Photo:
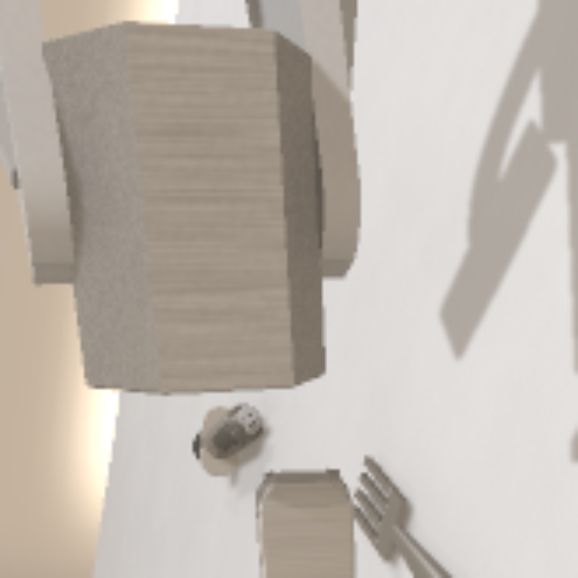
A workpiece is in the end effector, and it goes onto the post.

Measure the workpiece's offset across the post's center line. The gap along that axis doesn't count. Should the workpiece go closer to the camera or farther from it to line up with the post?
Farther
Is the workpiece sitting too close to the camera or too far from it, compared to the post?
Too close
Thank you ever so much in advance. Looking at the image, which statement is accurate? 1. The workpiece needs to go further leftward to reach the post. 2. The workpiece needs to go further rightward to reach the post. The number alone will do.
2
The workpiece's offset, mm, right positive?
-8 mm
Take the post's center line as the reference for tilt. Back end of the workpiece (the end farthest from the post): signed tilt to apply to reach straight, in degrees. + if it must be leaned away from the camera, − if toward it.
-2°
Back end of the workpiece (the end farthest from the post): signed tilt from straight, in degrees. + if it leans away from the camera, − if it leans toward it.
2°
